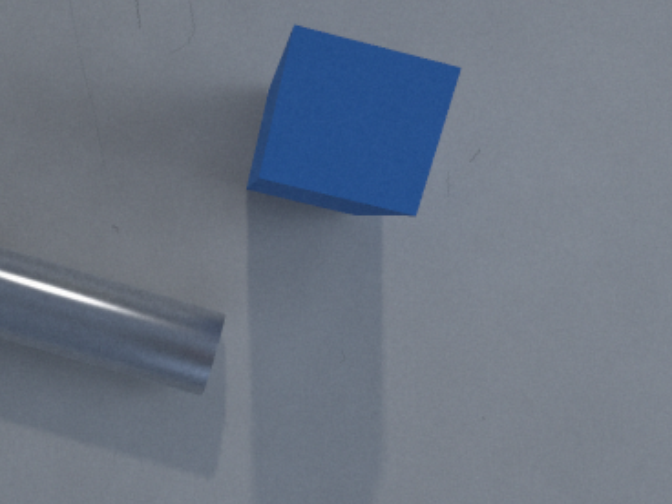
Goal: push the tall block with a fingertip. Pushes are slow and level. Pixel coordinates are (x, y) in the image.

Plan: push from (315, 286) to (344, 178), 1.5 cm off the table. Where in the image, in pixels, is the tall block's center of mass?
(330, 141)

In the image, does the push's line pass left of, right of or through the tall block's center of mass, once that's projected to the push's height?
Right of it

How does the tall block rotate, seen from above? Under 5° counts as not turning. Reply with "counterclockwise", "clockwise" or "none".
counterclockwise
